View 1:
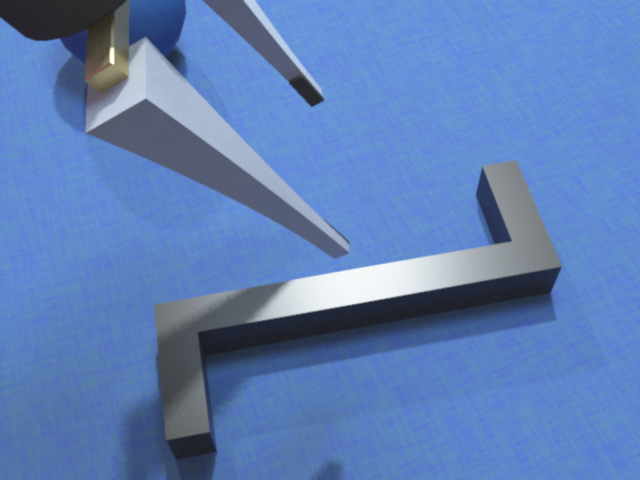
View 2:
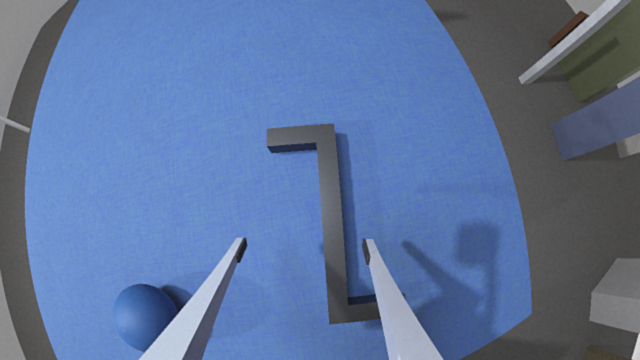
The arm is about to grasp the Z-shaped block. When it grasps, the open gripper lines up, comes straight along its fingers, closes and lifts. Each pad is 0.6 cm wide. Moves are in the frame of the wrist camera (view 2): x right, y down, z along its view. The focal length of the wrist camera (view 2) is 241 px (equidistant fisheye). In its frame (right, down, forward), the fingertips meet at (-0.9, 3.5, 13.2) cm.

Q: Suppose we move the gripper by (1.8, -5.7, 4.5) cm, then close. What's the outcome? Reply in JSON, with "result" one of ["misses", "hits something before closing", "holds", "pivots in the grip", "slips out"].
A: {"result": "misses"}
